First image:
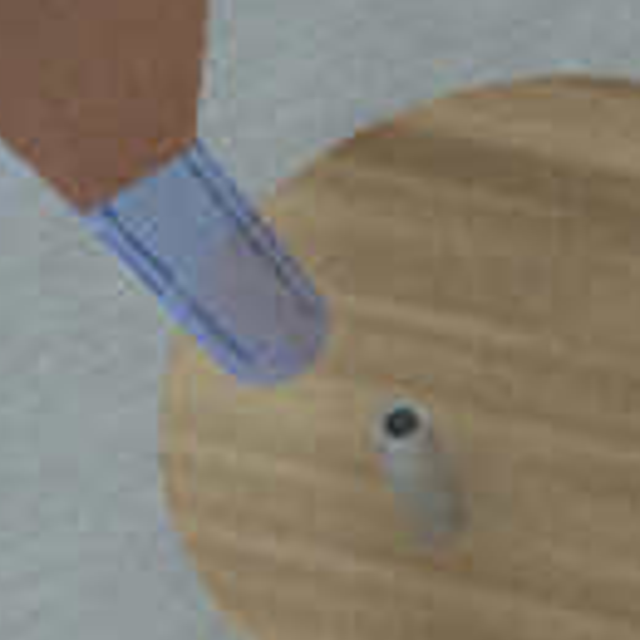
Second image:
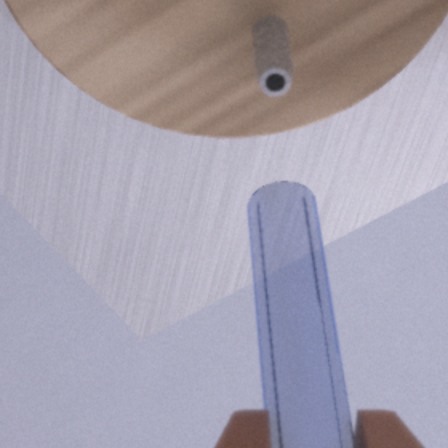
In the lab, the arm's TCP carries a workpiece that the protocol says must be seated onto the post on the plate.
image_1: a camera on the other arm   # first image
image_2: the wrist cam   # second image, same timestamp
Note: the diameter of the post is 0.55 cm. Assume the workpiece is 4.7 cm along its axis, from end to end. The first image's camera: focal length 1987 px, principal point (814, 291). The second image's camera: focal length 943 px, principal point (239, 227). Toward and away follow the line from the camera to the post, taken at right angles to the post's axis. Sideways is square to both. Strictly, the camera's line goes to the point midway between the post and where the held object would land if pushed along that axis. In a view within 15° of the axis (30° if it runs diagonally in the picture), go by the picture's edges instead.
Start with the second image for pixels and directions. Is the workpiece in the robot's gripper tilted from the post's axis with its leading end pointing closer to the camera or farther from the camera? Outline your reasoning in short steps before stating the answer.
If it were straight, the workpiece would be seen about 34° from end-on
It's seen about 44° from end-on
Its back end leans 44 - 34 = 10° farther from the camera, so its leading end points closer to the camera
=> closer
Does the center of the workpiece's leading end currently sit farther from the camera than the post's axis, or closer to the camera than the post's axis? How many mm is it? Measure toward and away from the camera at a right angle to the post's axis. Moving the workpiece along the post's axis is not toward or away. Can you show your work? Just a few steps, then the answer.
The second image: leading end at (281, 205), post at (275, 82)
The first image: leading end at (274, 333), post at (400, 423)
Let g be the gap along the axis, d the offset away from the second image's camera, and s the offset to the right in the second image
s ≈ -0.7 mm
In the second image it looks 14.6 mm out along the axis: 0.45 g + 0.89 d + 0.01 s = 14.6
In the first image it looks 9.0 mm out along the axis: 0.53 g - 0.35 d - 0.77 s = 9.0
Solving: g = 20.1 mm, d = 6.3 mm
=> farther, 6.3 mm
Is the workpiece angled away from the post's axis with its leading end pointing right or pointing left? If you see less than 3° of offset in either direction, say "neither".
neither
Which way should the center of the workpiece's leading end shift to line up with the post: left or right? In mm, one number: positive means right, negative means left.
0.7
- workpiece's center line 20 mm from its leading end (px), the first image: (157, 197)
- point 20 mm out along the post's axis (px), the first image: (349, 282)
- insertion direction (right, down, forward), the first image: [0.01, 0.56, 0.83]
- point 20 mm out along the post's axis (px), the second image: (283, 160)
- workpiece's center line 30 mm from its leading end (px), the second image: (307, 417)
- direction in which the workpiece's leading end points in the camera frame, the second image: [-0.05, -0.71, 0.71]
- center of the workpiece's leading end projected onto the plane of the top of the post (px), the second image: (274, 124)
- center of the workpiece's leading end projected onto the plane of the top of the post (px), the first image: (334, 470)
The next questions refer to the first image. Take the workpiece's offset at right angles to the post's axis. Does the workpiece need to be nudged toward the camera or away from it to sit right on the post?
Away from it
